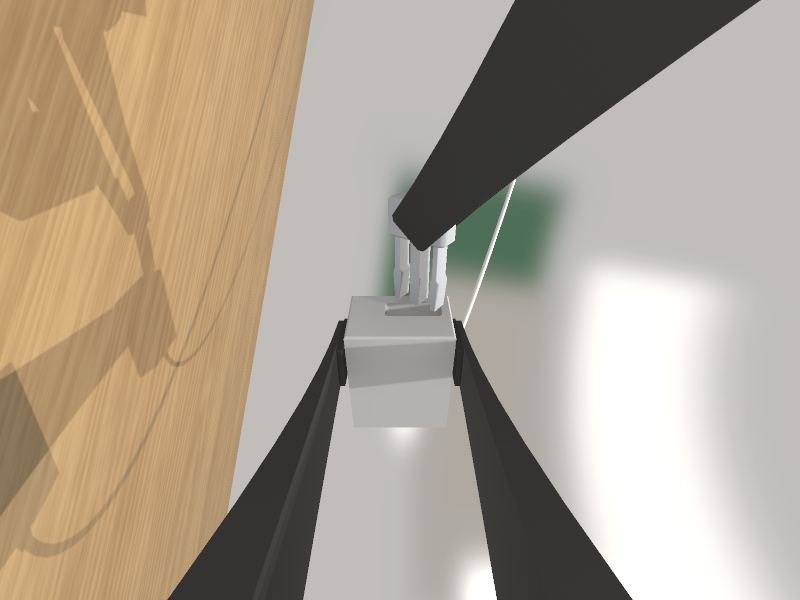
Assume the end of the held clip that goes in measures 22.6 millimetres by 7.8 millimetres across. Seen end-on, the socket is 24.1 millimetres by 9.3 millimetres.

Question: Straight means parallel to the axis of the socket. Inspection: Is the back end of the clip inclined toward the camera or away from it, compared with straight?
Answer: The back end is inclined 4.1° away from the camera.
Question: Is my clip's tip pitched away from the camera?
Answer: No.
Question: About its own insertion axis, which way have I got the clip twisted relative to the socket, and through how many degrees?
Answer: Clockwise, through 35.4 degrees.
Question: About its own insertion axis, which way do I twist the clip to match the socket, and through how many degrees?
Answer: Counterclockwise, through 35.4 degrees.
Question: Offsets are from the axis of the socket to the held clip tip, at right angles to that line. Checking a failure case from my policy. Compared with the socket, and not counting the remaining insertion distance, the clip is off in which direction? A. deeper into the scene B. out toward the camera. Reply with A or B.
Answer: A
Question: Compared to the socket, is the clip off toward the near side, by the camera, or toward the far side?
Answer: Toward the far side, 5 mm.
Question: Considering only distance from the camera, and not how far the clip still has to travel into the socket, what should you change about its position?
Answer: Move it closer to the camera
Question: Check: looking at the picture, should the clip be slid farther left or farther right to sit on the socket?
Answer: Farther left
